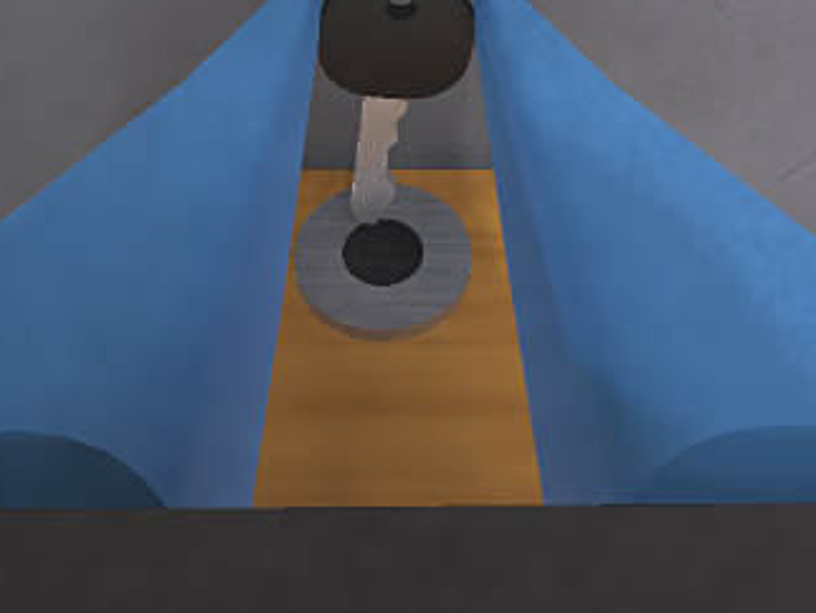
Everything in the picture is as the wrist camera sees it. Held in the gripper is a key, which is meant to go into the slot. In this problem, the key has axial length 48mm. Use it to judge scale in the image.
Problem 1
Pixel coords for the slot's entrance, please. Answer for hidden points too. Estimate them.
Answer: (383, 251)
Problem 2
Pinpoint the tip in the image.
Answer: (369, 218)
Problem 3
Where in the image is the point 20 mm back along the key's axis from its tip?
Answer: (382, 128)
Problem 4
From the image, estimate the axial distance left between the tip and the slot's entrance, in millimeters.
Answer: 1.5 mm
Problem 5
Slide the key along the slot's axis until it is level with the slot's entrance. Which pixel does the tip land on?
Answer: (369, 224)
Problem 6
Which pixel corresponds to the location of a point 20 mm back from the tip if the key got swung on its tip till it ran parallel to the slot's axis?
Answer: (367, 129)
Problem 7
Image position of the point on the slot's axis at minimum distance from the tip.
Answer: (382, 245)
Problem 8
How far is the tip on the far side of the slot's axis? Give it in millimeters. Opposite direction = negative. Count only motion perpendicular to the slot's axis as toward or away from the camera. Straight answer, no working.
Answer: 5.2
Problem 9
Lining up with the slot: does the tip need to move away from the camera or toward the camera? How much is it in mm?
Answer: toward, 5.2 mm
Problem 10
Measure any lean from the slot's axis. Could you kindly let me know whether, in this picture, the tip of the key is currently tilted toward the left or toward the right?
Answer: The tip is tilted toward the left.
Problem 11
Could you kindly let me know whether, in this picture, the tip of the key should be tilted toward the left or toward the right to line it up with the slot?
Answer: The tip should be tilted toward the right.
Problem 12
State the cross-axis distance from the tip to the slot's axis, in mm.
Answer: 5.6 mm
